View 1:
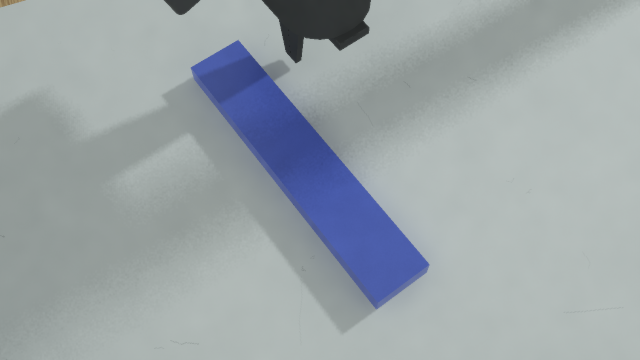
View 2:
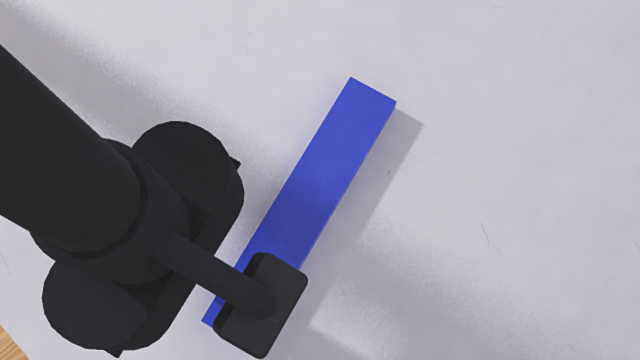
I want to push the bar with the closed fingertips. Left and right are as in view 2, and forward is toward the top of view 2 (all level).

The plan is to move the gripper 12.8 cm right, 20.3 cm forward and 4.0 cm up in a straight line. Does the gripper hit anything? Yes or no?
No
